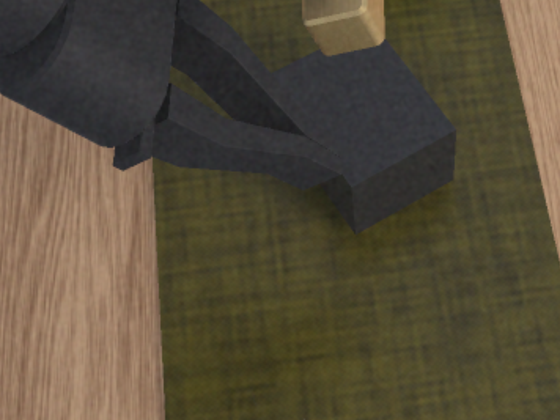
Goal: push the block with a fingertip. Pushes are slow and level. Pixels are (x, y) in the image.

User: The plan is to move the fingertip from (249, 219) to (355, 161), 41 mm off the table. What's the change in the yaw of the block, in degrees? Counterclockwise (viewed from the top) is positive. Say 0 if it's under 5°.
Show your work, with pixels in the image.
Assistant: In the image, it goes mostly right.
The center of mass is at (364, 127). Projected to the push's height, it's at (363, 111).
The push's line passes below the center of mass.
Pushing right, below the center of mass, turns it counterclockwise.
Answer: 19
